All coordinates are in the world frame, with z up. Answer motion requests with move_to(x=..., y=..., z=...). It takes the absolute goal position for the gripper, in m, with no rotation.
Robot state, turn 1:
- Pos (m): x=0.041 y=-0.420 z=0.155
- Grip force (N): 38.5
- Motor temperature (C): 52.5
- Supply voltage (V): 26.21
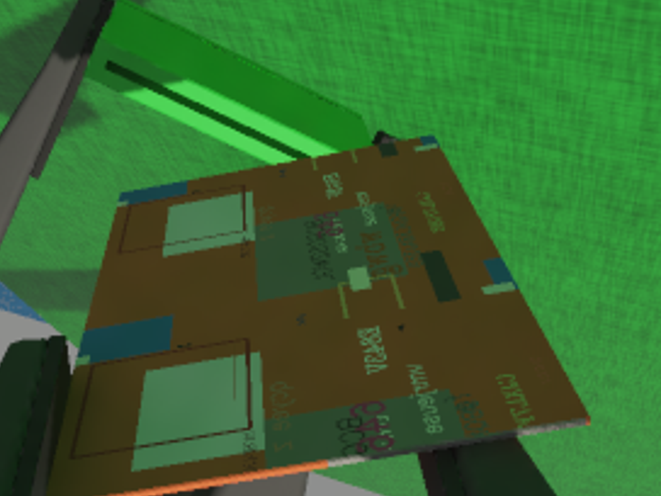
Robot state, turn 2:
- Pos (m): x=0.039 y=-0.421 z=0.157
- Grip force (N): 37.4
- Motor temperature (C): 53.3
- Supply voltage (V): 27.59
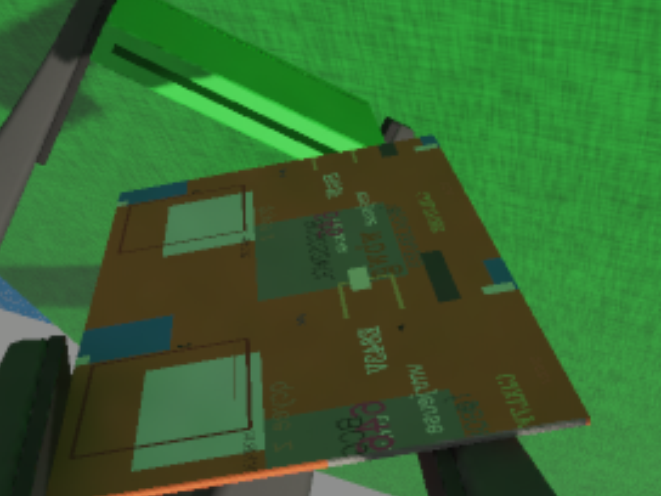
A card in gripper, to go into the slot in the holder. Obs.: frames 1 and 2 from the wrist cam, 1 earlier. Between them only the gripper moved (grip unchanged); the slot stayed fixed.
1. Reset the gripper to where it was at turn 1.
move_to(x=0.041, y=-0.420, z=0.155)

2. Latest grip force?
37.4 N
